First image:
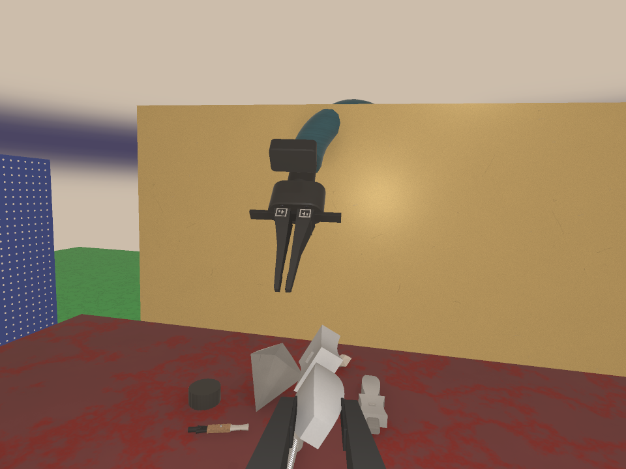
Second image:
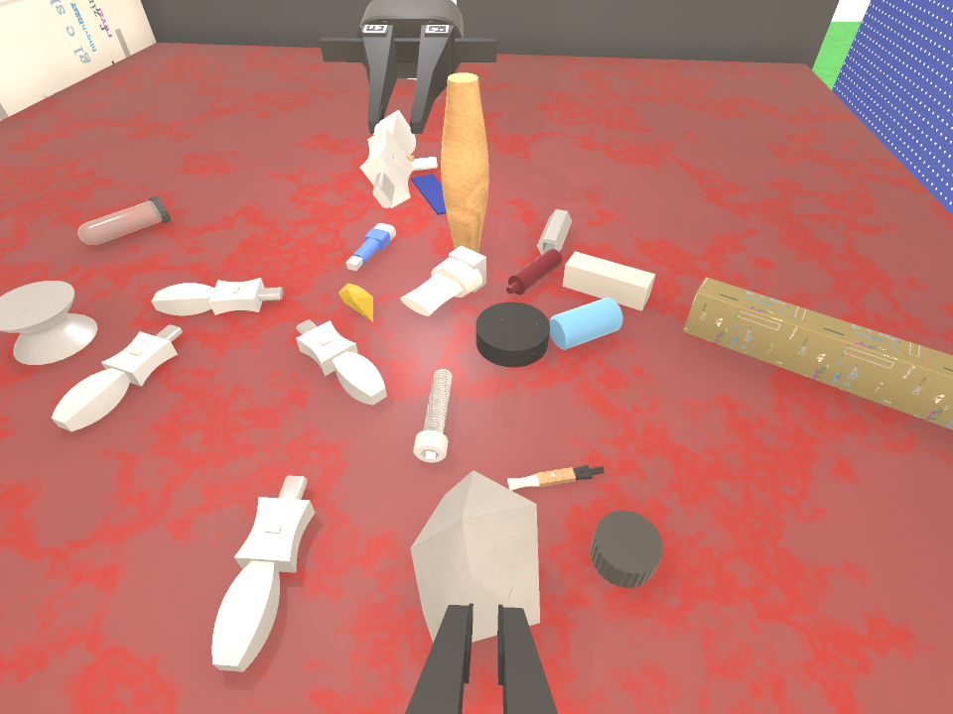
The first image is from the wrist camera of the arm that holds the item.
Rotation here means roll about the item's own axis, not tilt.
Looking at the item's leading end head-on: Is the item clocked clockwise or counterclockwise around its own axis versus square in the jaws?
Counterclockwise

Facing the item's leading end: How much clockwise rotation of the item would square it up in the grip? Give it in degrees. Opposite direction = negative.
+29.8
